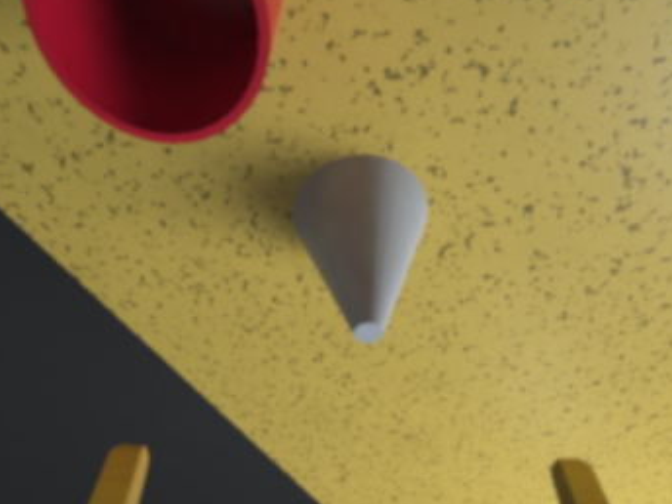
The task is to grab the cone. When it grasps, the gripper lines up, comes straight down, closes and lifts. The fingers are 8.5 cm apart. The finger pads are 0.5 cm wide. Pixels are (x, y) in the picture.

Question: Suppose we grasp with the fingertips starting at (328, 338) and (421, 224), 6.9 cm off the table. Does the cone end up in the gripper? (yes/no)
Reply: yes
